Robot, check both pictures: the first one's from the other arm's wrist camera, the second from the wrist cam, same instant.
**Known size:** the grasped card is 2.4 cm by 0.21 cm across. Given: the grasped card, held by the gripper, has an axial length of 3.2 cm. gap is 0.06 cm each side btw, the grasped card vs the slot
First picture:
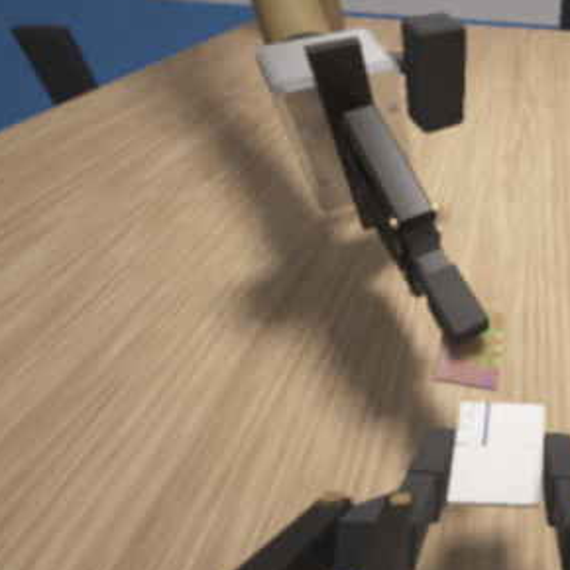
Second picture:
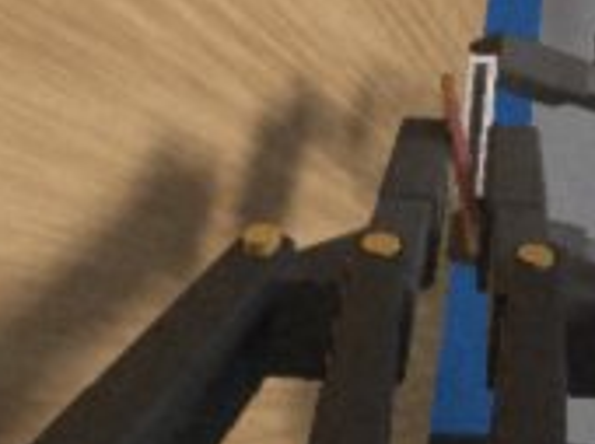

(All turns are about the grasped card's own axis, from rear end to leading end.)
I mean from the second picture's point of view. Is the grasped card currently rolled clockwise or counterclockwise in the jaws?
counterclockwise
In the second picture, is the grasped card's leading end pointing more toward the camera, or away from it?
away
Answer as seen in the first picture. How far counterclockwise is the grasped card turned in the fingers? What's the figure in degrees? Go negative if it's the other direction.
-19
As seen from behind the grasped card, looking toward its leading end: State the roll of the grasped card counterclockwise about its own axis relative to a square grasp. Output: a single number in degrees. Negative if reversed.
19
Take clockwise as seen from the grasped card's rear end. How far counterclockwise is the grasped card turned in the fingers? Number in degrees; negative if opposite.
19
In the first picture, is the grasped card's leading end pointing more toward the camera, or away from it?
toward
